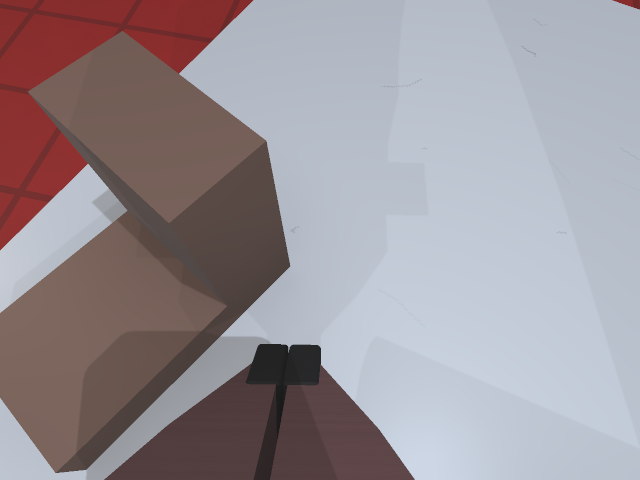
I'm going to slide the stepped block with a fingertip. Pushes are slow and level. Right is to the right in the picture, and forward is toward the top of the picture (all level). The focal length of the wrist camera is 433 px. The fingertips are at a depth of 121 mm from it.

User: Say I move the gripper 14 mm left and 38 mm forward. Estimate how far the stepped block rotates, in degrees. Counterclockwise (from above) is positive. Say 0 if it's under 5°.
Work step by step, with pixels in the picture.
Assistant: The push goes from (289, 376) to (247, 251).
In the picture, it goes mostly up.
The center of mass is at (159, 247). Projected to the push's height, it's at (168, 258).
The push's line passes right of the center of mass.
Pushing up, right of the center of mass, turns it counterclockwise.
Answer: 21
